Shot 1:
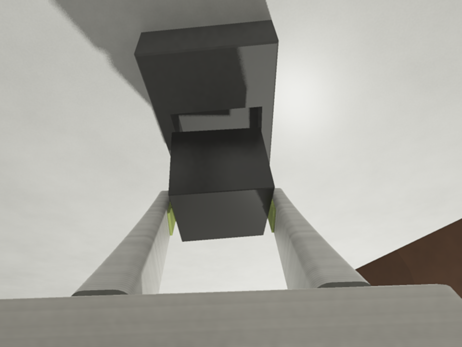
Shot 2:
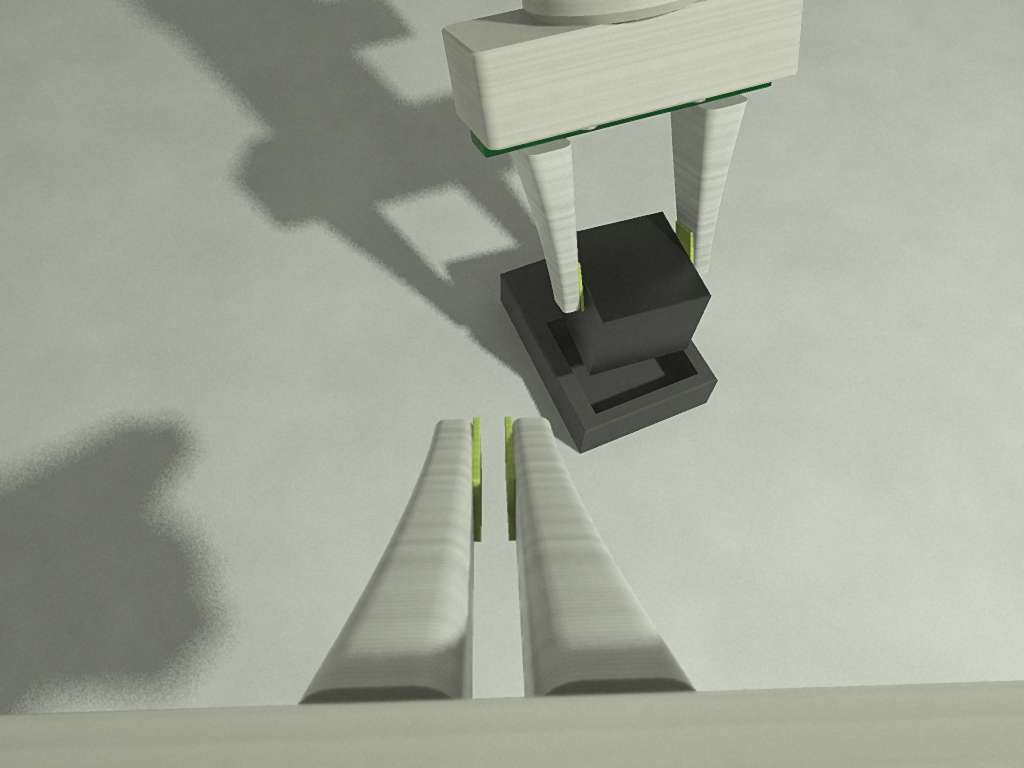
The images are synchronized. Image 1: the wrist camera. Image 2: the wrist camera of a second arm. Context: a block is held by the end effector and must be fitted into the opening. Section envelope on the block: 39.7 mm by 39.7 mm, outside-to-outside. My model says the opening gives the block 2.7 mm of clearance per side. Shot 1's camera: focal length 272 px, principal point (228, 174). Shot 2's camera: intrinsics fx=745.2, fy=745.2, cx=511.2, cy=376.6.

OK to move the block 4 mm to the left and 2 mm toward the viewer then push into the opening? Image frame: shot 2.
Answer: Not yet. That move goes the wrong way. Swing the block's back end 2° to the left, pivoting on its leading end. Twist it 5° anticlockwise, as seen from its back end. Shift the block 4 mm to the right and 2 mm toward the viewer. Then slide it straight in.
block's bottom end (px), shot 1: (217, 158)
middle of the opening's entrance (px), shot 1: (220, 143)
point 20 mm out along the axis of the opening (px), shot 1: (221, 171)
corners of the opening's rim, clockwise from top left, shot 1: (170, 114), (262, 106), (260, 166), (187, 172)
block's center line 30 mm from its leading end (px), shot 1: (222, 210)
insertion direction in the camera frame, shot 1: [-0.05, -0.78, 0.62]
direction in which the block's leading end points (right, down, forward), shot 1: [-0.09, -0.78, 0.62]
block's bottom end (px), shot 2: (617, 320)
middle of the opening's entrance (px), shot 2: (620, 347)
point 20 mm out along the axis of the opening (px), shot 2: (628, 320)
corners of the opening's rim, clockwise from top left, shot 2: (546, 323), (643, 287), (698, 373), (595, 414)
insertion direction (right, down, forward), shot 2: [-0.01, 0.49, 0.87]
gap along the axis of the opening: 15 mm
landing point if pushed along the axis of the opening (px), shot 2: (613, 341)
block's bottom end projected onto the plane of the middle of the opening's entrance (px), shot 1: (217, 138)
